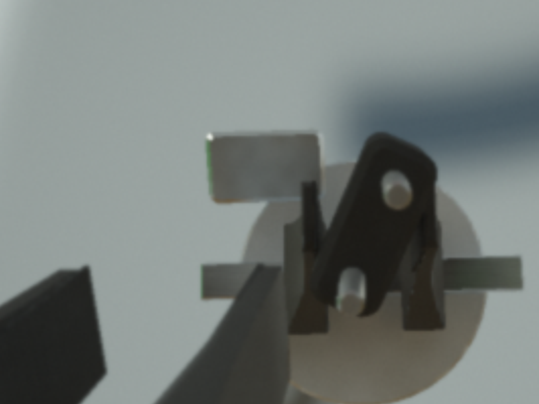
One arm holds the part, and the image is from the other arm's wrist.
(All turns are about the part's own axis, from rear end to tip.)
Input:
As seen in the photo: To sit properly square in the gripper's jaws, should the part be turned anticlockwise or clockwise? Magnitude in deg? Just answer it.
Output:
24° anticlockwise
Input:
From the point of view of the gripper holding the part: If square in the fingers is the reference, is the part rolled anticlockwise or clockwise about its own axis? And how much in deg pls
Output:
24° anticlockwise
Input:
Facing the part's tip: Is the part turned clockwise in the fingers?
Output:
yes
